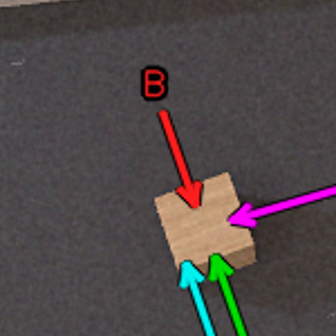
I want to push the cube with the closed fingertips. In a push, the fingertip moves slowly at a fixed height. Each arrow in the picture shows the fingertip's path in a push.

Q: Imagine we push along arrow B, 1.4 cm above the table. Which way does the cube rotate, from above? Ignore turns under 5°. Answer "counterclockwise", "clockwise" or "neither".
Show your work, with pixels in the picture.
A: The push goes from (163, 113) to (195, 203).
In the picture, it goes mostly down.
The center of mass is at (205, 230).
The push's line passes through the center of mass.
Pushing down, through the center of mass, slides it with almost no turn.
Answer: neither
